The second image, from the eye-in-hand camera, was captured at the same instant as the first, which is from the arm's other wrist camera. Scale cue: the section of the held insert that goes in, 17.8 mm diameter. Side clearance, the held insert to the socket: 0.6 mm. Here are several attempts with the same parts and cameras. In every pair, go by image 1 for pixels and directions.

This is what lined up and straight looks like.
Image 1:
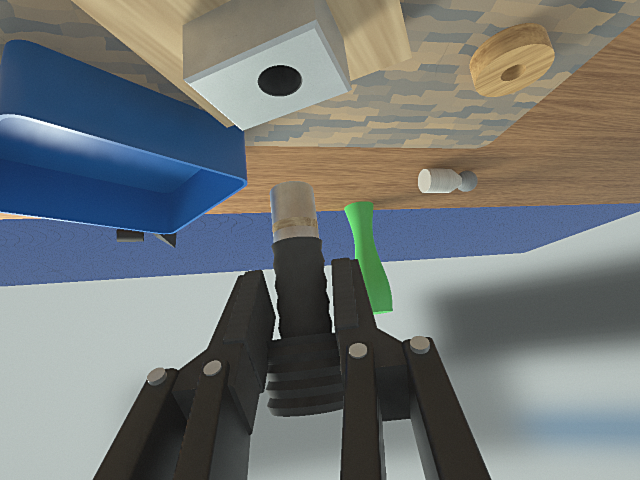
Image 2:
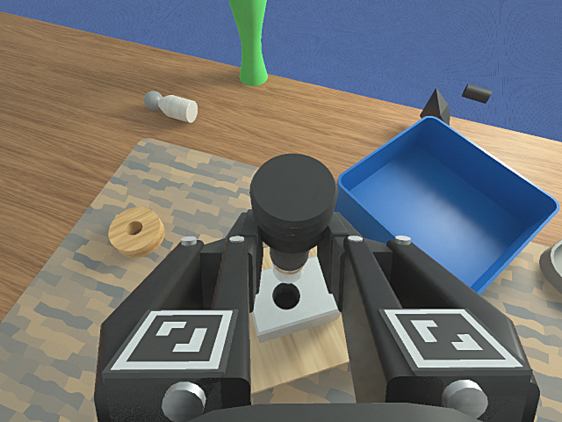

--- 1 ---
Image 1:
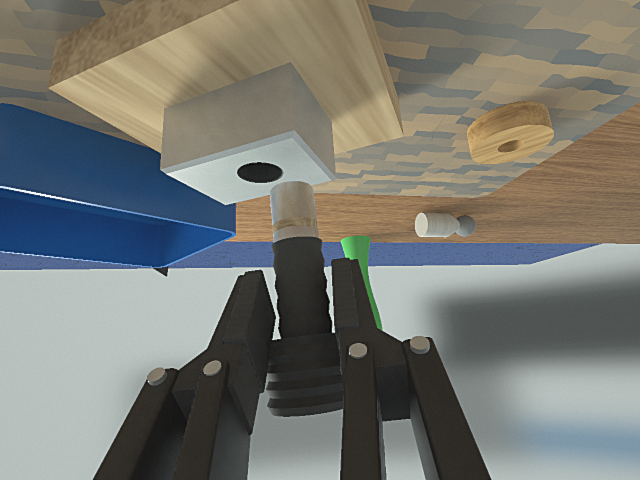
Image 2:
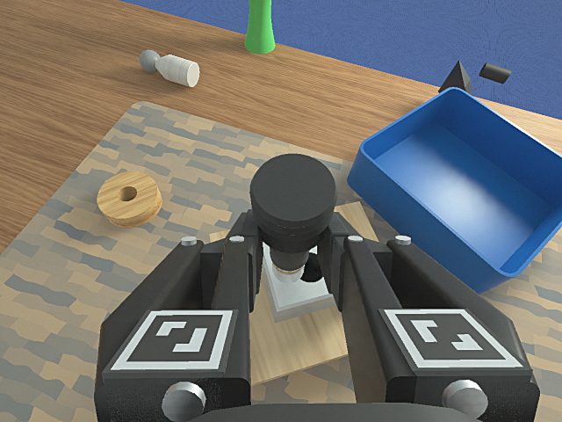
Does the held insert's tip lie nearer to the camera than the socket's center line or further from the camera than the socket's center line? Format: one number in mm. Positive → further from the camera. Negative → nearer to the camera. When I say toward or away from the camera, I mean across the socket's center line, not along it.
-9.0
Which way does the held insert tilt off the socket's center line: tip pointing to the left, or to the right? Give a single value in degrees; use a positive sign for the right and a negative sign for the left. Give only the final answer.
-3.2
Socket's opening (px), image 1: (260, 173)
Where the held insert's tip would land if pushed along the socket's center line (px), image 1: (290, 163)
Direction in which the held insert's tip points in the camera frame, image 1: [-0.12, -0.95, 0.28]
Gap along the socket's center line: 12.2 mm

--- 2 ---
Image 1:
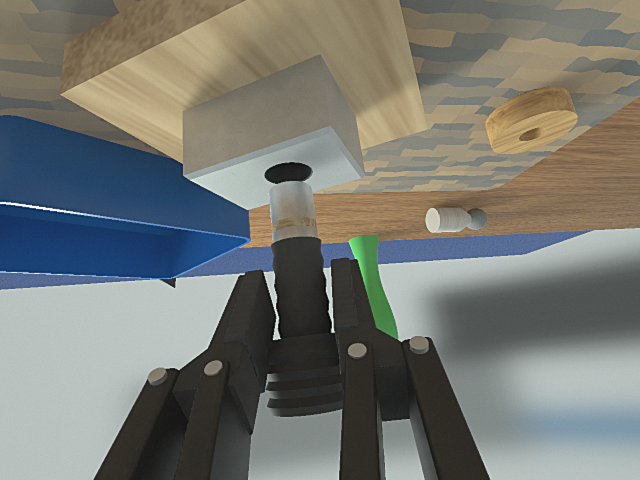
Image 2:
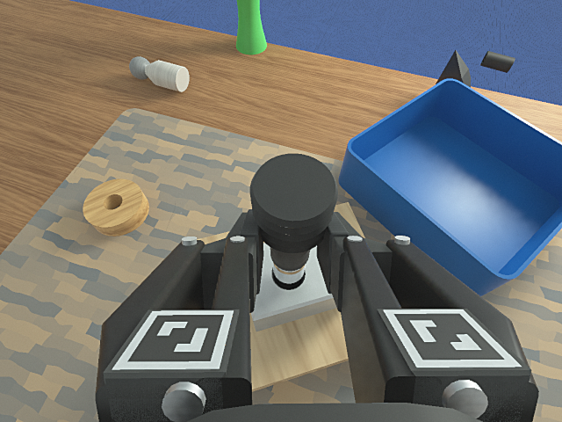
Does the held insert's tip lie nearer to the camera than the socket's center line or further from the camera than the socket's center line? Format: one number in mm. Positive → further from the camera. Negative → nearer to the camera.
0.1
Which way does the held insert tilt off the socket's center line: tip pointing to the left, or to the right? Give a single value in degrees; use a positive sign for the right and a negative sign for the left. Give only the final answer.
-0.2
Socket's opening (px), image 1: (288, 174)
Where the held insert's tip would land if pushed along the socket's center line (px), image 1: (288, 174)
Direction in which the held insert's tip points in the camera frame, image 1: [-0.12, -0.95, 0.28]
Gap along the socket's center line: 7.2 mm

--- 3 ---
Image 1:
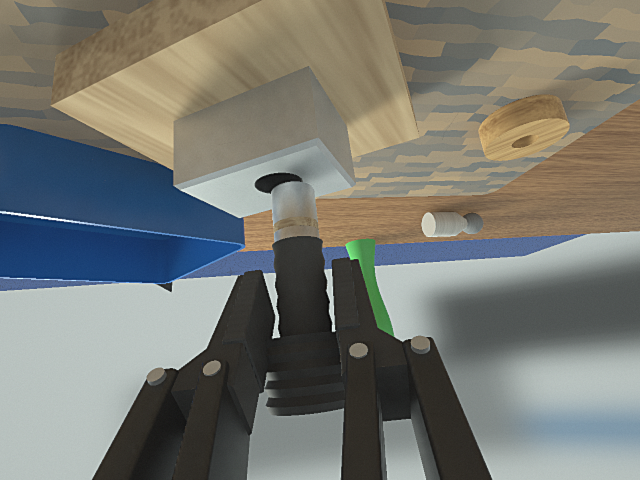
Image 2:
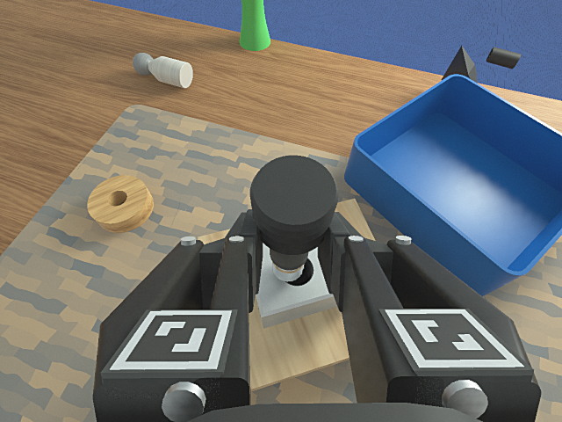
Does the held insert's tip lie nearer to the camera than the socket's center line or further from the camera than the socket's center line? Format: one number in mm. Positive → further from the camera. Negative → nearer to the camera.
-0.9
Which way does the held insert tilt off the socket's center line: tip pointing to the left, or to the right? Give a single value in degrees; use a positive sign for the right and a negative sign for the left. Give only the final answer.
0.5
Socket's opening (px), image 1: (278, 183)
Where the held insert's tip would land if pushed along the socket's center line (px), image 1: (291, 181)
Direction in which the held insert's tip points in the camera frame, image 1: [-0.11, -0.95, 0.31]
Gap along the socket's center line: 4.2 mm

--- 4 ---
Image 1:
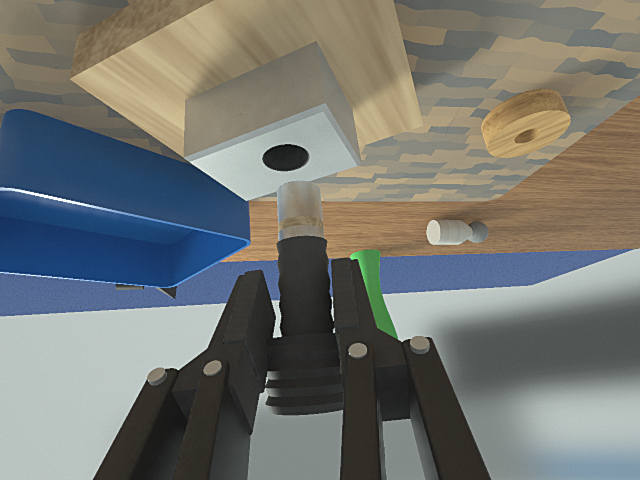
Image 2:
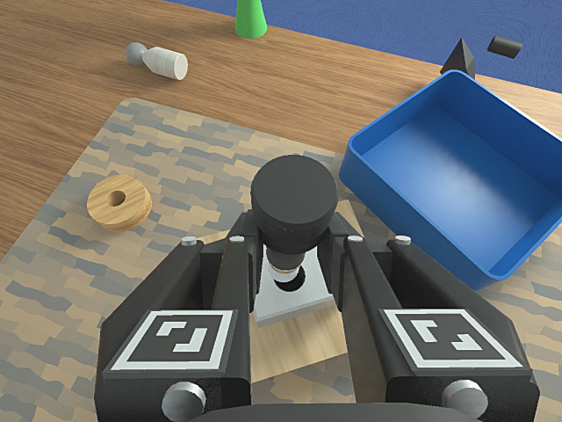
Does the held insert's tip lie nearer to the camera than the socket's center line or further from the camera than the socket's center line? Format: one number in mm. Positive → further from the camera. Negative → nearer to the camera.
0.0
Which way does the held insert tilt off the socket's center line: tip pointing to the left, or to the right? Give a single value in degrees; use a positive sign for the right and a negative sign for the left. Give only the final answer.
1.7
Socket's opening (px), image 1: (286, 158)
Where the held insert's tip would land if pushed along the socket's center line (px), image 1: (295, 157)
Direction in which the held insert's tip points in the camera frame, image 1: [-0.07, -0.95, 0.30]
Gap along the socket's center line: 15.5 mm
